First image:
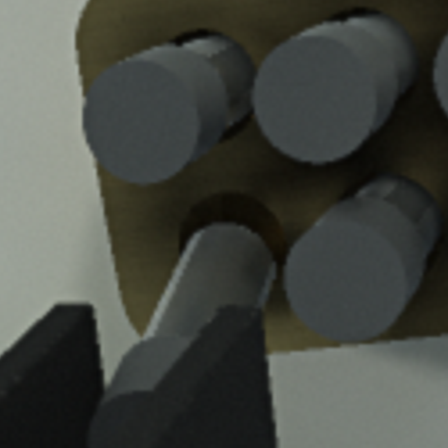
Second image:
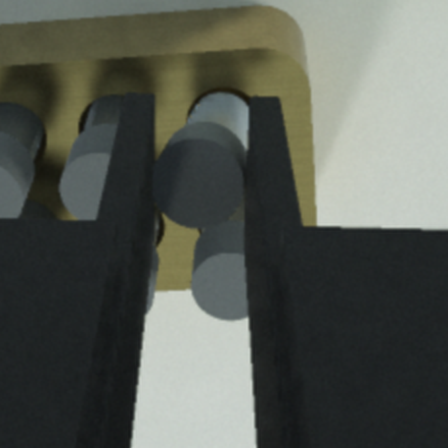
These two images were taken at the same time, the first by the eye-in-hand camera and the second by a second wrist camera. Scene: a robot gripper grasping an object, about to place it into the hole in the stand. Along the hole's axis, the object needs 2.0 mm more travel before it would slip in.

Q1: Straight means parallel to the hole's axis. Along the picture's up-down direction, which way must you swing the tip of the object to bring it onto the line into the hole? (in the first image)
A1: Downward
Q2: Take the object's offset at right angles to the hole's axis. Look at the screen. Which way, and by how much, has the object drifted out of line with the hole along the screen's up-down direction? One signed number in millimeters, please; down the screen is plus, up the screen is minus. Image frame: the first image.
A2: +1 mm
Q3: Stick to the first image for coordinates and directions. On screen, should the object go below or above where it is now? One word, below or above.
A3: above
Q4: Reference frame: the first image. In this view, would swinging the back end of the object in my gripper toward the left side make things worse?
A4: No
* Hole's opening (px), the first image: (232, 247)
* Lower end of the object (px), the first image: (230, 261)
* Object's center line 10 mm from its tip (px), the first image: (211, 307)
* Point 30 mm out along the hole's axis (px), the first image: (137, 332)
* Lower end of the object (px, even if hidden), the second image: (222, 122)
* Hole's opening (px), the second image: (224, 123)
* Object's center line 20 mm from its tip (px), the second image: (209, 153)
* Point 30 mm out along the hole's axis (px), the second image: (219, 218)
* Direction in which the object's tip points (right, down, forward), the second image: [0.10, -0.27, 0.96]
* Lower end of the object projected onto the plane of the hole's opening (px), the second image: (222, 117)
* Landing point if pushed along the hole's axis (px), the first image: (236, 256)
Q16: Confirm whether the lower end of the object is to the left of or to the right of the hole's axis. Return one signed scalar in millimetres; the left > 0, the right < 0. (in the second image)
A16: 0
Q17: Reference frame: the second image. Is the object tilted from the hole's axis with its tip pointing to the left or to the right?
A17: Right
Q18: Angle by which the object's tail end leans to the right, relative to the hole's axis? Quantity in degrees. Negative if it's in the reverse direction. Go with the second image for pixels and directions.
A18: -4
